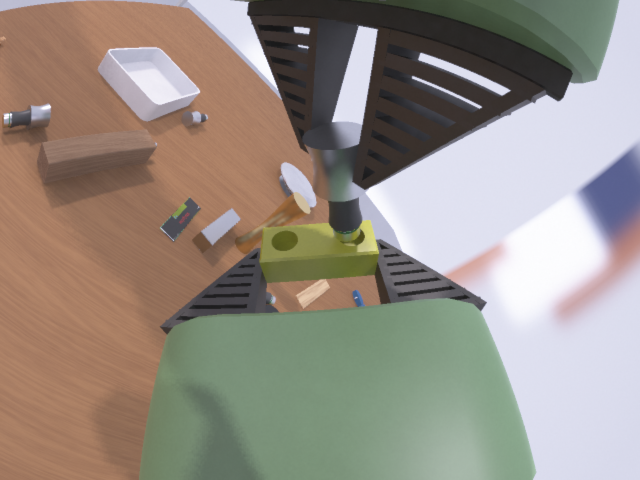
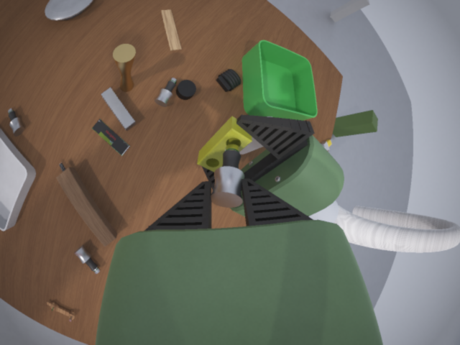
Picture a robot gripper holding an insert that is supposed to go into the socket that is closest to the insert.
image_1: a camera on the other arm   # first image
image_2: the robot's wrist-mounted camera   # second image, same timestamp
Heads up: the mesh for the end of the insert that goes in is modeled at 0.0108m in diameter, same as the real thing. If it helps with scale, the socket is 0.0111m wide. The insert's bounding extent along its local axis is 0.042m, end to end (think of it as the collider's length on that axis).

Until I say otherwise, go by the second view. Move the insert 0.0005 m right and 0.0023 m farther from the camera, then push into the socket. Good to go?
Not yet. That move goes the wrong way. Tilt the insert's tail end 5° right and 3° closer to the camera, pivoting on its tip. Shift the insert 0.0005 m right and 0.0023 m closer to the camera. Then slide it straight in.
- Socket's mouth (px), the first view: (351, 235)
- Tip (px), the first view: (346, 232)
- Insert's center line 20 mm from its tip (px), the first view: (342, 192)
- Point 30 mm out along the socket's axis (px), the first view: (354, 174)
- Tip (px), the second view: (232, 148)
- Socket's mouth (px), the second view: (233, 143)
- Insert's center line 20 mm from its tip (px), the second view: (229, 170)
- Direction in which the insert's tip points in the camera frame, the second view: [0.10, -0.81, 0.58]
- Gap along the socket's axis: 0.0033 m
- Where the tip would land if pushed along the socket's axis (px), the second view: (232, 145)
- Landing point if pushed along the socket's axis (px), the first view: (346, 237)

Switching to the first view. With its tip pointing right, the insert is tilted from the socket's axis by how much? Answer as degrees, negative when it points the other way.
6

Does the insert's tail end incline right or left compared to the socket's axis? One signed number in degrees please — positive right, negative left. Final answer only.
-6
